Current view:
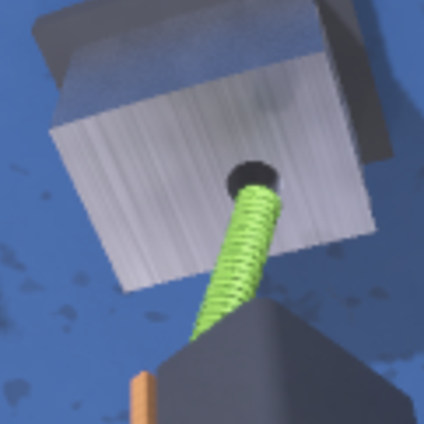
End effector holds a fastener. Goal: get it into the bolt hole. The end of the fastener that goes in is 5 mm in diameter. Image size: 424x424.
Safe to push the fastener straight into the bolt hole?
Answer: No. Swing the fastener's rear end 15° right and 18° closer to the camera, pivoting on its tip. Move the fastener 0.7 mm left and 2.6 mm farther from the camera. Then guide it straight in.
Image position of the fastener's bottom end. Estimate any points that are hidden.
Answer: [260, 200]
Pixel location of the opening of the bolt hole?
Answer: [253, 184]
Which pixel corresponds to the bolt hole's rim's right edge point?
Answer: [281, 184]
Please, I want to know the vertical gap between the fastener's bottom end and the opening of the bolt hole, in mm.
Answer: 8.0
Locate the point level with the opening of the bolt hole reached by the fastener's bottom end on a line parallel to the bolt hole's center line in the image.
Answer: [258, 165]
